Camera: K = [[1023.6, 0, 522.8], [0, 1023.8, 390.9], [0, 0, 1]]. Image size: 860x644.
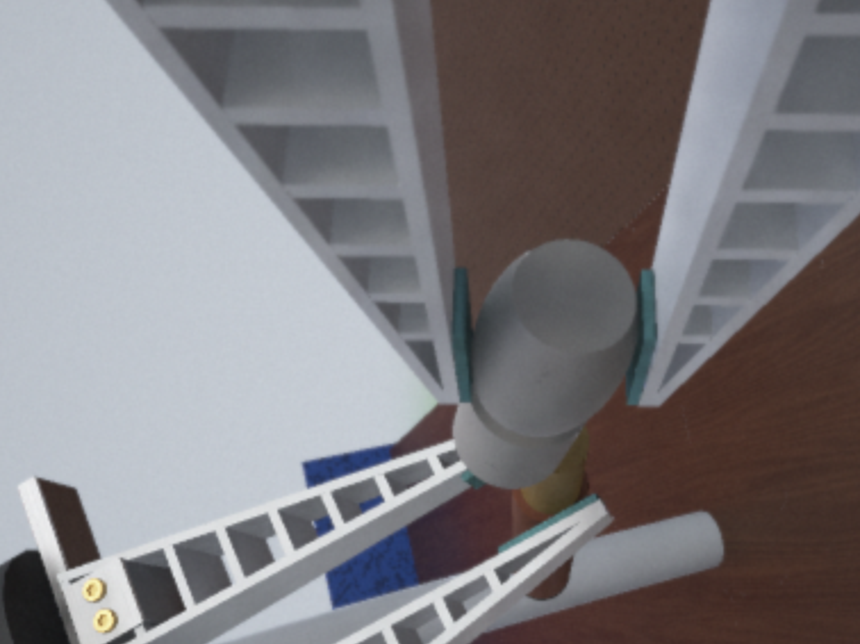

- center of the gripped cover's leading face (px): x=510, y=433
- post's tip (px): x=555, y=440
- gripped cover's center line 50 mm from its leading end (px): x=560, y=325
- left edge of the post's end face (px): x=521, y=438
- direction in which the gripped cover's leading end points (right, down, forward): [-0.16, 0.36, 0.92]
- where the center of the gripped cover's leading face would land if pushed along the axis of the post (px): x=510, y=454
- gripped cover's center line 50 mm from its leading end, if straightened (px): x=508, y=320

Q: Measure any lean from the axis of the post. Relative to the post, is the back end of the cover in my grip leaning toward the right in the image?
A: Yes

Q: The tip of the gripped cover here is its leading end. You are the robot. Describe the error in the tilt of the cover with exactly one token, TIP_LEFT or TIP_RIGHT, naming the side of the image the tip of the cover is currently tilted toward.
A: TIP_LEFT

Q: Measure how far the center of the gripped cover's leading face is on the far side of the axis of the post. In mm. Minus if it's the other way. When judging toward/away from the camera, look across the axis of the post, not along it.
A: -4

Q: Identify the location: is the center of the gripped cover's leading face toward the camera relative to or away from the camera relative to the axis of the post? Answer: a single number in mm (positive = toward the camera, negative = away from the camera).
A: 4
